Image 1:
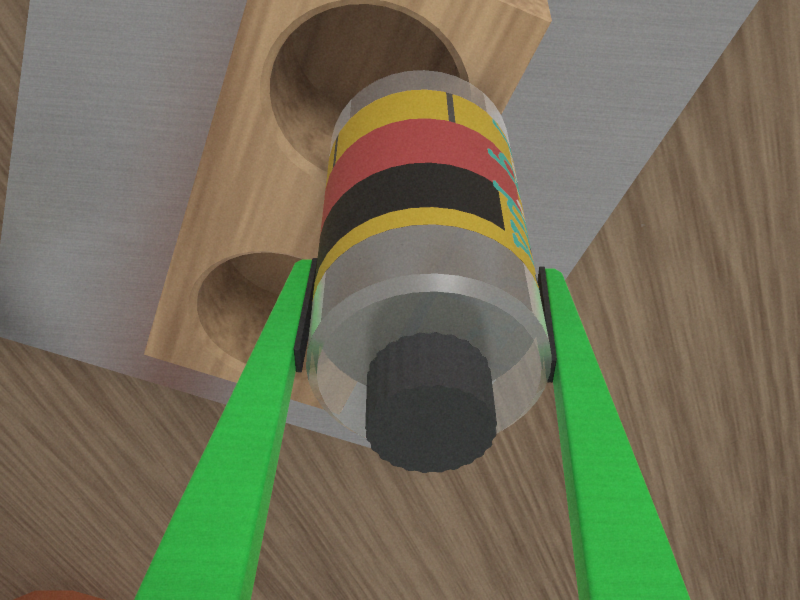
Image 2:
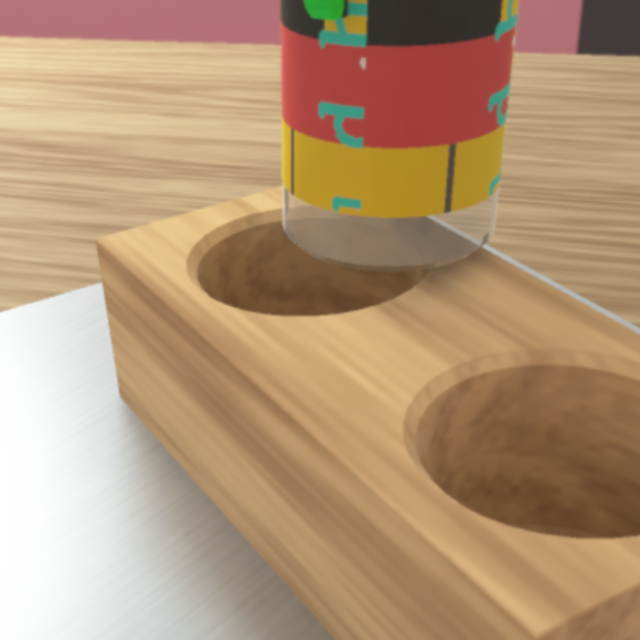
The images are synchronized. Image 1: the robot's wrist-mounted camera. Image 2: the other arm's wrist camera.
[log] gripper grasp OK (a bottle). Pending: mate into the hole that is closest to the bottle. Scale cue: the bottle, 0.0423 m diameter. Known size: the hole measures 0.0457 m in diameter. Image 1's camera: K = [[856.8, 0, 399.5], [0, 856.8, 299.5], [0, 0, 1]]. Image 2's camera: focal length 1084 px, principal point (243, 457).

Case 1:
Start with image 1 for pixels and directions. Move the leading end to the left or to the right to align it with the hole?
left
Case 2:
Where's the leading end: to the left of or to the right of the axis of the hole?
right
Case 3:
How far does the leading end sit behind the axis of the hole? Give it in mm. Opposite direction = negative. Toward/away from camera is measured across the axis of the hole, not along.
9
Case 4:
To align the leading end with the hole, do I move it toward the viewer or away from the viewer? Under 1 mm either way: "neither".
toward
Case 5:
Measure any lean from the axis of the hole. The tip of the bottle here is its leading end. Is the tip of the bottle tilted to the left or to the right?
The tip is tilted to the left.
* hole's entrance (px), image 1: (365, 103)
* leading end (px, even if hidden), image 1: (419, 149)
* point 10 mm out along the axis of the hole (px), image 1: (361, 123)
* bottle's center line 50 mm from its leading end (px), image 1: (424, 280)
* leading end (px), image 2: (387, 232)
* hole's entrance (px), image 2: (308, 256)
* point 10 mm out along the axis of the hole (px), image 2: (307, 209)
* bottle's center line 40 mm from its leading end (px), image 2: (397, 25)
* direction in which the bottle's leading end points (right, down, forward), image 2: [0.03, 0.83, 0.56]
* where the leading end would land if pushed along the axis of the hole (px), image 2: (387, 243)
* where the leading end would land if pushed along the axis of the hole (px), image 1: (419, 143)
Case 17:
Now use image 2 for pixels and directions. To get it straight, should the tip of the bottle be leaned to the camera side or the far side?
Lean it 2° to the far side.
